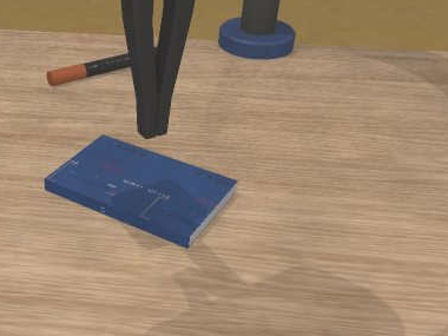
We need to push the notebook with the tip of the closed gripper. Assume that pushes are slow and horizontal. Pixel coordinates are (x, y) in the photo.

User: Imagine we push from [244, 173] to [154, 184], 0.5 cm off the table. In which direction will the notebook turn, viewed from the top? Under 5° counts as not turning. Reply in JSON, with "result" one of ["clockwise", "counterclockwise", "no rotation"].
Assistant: {"result": "clockwise"}
